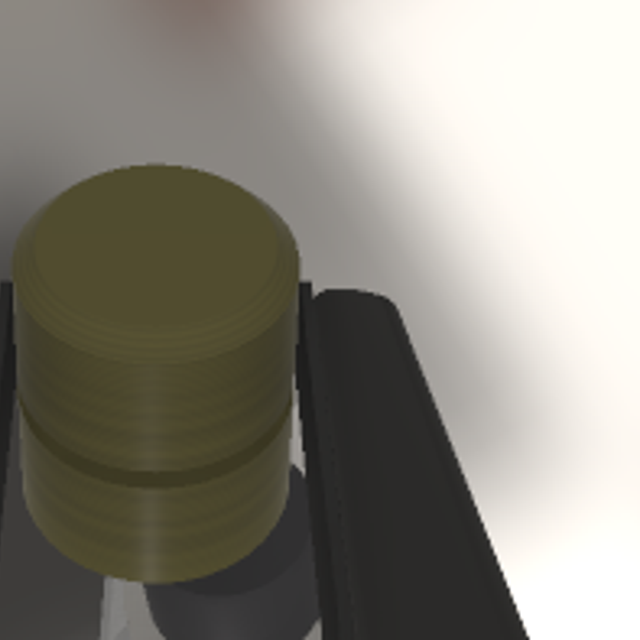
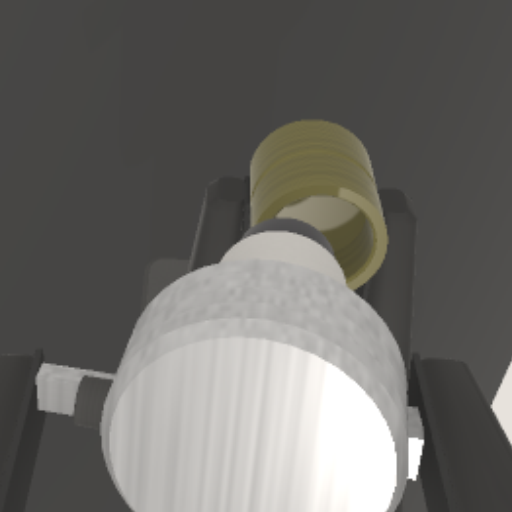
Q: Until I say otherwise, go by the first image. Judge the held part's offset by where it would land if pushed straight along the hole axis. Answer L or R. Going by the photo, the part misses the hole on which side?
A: R
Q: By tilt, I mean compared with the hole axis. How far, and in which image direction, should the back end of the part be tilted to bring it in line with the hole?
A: 8° to the left
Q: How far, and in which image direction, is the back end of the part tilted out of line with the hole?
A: 8° to the right
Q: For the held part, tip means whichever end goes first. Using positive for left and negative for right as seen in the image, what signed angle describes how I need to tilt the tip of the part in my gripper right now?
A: -8°
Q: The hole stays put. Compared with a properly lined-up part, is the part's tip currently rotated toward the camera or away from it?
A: The tip is rotated 5° toward the camera.
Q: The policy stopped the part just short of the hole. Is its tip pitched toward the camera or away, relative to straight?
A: Its tip is pitched toward the camera.
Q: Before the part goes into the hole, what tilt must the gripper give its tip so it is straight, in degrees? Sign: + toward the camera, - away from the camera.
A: -5°
